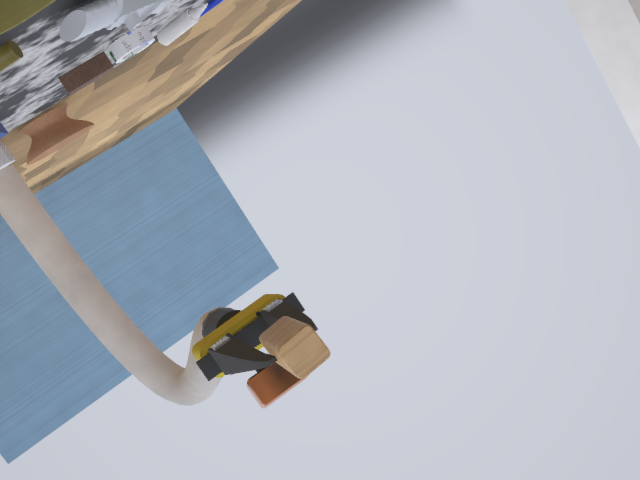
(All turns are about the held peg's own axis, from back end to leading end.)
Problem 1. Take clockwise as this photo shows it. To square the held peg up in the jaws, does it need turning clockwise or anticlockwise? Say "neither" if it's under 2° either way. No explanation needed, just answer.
clockwise

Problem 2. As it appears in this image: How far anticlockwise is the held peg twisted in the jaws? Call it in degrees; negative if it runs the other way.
+4
